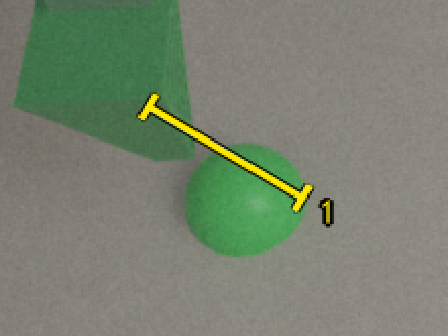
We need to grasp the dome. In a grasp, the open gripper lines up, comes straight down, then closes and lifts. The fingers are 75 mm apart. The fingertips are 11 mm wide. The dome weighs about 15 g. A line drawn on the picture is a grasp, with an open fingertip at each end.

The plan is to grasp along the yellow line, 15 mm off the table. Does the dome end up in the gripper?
No.
